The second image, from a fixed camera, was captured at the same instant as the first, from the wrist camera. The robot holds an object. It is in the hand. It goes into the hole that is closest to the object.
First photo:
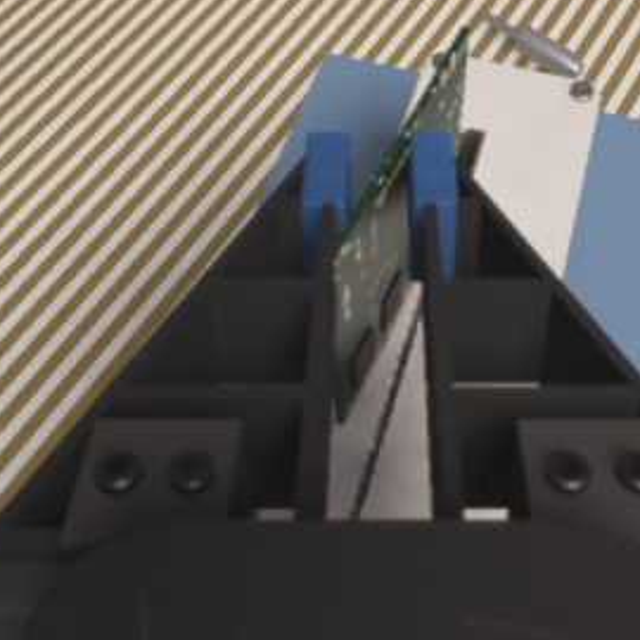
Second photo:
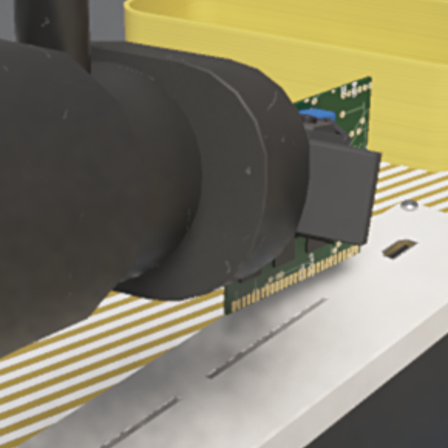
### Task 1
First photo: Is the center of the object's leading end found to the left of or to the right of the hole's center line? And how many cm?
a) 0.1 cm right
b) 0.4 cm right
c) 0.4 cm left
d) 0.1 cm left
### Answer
a

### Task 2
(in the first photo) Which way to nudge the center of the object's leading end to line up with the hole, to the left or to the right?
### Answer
Left

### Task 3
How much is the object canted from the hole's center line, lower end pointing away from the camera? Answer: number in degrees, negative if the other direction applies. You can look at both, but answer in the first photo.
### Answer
0

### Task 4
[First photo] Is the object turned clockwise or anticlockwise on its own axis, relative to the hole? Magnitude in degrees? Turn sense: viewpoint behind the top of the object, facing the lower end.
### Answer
9° clockwise

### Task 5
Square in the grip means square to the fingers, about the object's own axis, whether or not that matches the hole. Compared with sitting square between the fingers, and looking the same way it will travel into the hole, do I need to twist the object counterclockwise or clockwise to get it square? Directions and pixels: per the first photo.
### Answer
counterclockwise

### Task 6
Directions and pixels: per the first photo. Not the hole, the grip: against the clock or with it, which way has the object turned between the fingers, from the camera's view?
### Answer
with

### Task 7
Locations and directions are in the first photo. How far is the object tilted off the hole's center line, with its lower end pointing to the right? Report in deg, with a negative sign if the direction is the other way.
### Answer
0

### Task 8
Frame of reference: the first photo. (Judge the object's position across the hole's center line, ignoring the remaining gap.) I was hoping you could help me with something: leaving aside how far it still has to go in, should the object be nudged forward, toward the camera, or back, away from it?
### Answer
forward

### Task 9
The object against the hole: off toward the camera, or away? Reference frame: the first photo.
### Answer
away
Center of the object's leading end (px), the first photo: (398, 311)
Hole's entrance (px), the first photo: (390, 398)
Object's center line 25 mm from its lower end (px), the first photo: (399, 251)
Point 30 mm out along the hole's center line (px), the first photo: (391, 335)
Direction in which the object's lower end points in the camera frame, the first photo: [0.01, 0.59, 0.81]
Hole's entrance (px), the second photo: (270, 335)
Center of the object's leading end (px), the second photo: (294, 282)
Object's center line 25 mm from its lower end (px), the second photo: (297, 212)
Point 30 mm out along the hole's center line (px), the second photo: (273, 251)
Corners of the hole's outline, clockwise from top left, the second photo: (207, 375), (322, 297), (327, 299), (212, 377)
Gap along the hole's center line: 1.1 cm
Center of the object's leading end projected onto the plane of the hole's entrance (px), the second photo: (293, 311)
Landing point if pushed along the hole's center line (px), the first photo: (397, 334)

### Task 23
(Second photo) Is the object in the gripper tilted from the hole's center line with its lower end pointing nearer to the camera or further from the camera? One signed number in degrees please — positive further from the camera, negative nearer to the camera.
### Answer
0
